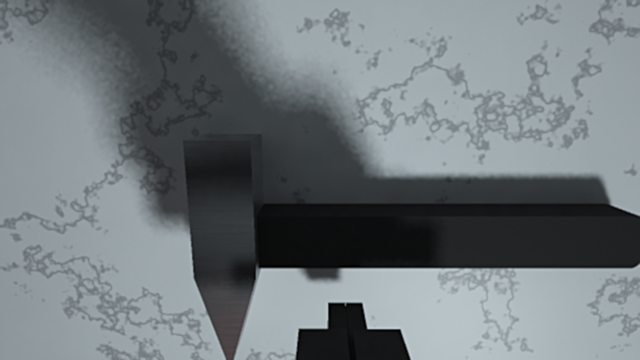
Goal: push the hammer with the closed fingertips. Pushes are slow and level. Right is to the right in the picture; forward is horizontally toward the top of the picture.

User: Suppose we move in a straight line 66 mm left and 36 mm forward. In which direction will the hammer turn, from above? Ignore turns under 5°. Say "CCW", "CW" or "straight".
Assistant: CW
